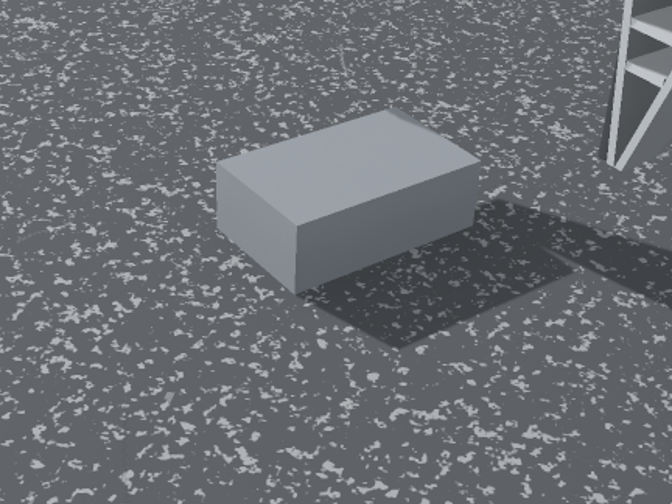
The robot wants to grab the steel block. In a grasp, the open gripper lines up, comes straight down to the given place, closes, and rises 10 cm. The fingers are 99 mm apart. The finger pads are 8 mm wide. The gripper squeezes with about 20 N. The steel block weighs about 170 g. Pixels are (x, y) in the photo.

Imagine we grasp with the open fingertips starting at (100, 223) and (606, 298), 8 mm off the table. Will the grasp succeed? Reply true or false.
false
